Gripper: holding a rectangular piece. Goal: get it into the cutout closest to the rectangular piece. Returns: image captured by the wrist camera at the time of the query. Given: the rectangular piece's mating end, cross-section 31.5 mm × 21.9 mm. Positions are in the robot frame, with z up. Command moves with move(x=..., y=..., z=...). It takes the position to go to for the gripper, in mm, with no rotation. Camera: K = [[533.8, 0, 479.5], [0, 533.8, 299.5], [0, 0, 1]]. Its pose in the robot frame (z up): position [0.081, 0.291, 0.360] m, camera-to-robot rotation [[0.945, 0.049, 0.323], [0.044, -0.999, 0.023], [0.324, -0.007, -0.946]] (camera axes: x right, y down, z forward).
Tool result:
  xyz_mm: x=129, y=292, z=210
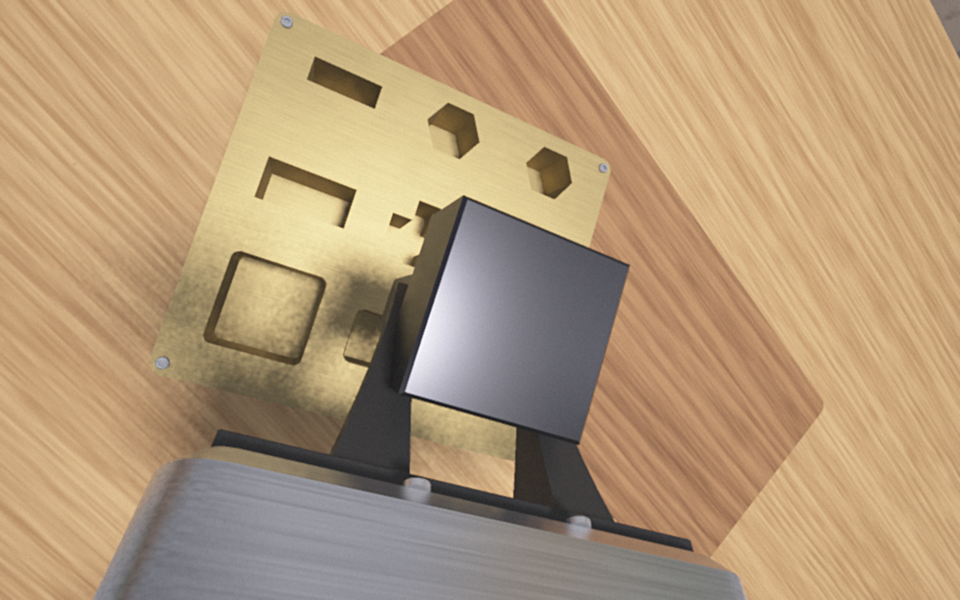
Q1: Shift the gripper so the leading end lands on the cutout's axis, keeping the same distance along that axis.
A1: move(x=125, y=277, z=210)
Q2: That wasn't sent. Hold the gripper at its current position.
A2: move(x=129, y=292, z=210)
